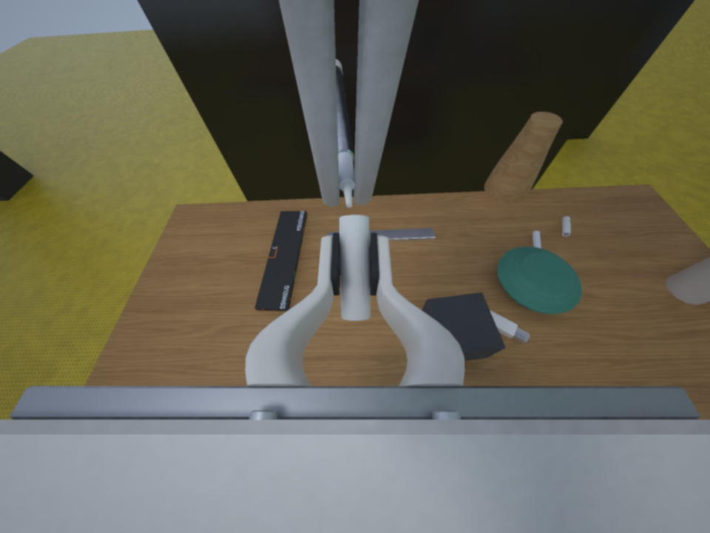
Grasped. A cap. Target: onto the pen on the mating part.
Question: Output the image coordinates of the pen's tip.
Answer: (349, 205)
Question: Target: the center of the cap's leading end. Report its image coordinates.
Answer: (354, 217)
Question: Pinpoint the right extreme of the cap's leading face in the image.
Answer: (368, 217)
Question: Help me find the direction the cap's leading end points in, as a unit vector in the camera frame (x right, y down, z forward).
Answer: [-0.02, -1.00, -0.02]
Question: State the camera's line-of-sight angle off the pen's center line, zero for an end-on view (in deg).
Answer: 47
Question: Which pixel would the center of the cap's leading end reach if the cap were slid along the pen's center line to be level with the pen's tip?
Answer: (353, 211)
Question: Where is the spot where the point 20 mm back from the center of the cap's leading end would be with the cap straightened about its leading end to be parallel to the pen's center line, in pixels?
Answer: (360, 270)
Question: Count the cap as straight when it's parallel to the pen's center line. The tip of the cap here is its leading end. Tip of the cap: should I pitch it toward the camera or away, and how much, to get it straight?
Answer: Away, 31°
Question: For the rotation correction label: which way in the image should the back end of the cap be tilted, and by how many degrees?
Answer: Right, 6°
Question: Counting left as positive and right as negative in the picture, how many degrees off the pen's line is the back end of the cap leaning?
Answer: 6°
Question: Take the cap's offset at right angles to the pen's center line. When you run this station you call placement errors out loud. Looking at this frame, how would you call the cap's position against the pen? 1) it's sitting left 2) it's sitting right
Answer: 2
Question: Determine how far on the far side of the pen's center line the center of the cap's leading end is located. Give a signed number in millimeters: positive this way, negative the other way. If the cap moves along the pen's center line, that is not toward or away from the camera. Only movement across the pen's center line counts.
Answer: 3
